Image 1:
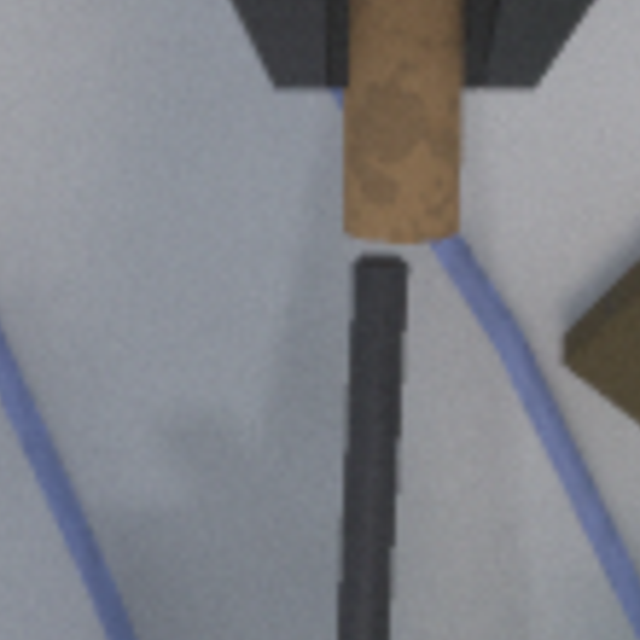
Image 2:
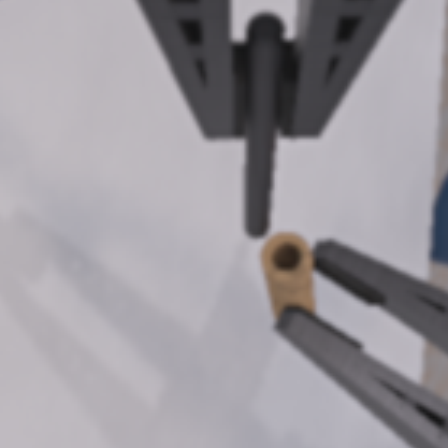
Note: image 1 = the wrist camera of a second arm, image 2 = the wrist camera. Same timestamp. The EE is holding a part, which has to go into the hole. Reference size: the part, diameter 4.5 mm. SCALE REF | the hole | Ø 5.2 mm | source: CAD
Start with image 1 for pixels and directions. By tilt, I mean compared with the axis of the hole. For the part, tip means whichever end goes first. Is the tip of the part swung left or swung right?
It's swung right.
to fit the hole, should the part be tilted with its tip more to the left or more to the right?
left
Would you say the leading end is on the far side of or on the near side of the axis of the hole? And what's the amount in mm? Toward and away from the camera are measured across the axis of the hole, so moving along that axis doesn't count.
5.9 mm to the far side
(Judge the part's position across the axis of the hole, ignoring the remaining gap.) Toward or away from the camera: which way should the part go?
Toward the camera
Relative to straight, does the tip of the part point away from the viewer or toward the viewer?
away
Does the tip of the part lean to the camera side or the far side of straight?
It leans to the far side, by 4°.
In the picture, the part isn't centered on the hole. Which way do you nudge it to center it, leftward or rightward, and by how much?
Rightward, 1.5 mm
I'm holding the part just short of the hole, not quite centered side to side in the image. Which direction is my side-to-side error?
Leftward.
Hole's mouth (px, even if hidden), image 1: (401, 229)
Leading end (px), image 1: (381, 255)
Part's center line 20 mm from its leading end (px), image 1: (369, 497)
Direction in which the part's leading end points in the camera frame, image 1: [0.04, -0.94, -0.33]
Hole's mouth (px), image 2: (285, 255)
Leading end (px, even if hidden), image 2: (256, 227)
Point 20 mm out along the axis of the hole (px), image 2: (279, 215)
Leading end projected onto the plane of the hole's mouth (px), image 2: (258, 234)
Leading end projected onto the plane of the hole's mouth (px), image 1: (381, 212)
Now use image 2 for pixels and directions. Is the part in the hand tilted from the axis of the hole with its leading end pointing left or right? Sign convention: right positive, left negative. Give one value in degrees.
-5
